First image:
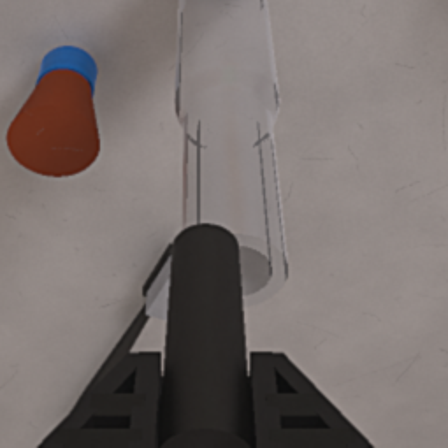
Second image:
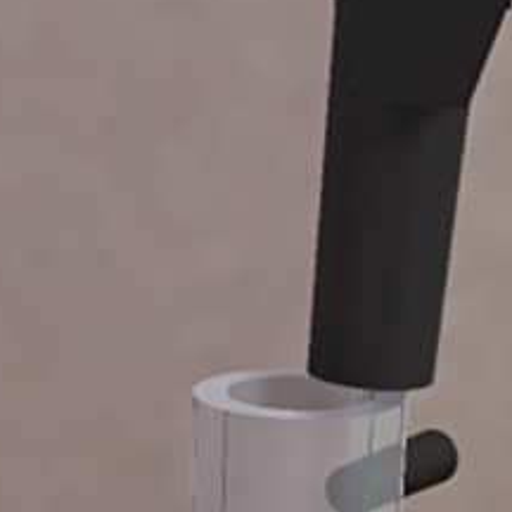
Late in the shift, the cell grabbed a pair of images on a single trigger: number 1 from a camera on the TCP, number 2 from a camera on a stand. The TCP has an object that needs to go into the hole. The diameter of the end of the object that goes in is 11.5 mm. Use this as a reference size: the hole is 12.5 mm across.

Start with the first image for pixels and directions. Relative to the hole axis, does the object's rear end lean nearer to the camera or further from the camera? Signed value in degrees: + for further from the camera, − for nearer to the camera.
-3
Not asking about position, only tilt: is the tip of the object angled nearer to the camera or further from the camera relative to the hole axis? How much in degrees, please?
Further, 3 degrees
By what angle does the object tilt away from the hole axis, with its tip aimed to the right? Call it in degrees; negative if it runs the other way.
0
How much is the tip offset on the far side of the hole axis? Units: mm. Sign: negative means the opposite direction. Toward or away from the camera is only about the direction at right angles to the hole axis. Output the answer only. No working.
-6
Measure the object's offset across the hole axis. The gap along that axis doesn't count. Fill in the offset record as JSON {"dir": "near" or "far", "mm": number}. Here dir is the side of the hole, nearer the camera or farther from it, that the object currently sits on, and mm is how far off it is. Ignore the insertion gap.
{"dir": "near", "mm": 6}
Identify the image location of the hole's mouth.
(234, 272)
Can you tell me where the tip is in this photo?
(205, 248)
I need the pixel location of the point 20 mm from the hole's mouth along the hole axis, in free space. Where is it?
(239, 379)
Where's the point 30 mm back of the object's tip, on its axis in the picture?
(205, 413)
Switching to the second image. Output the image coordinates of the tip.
(370, 376)
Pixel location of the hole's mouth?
(299, 393)
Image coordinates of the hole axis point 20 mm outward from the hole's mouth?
(308, 151)
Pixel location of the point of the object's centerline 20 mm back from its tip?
(394, 138)
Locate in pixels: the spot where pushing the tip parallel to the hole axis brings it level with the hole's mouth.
(369, 381)
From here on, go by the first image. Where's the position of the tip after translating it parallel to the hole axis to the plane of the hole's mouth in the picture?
(205, 246)
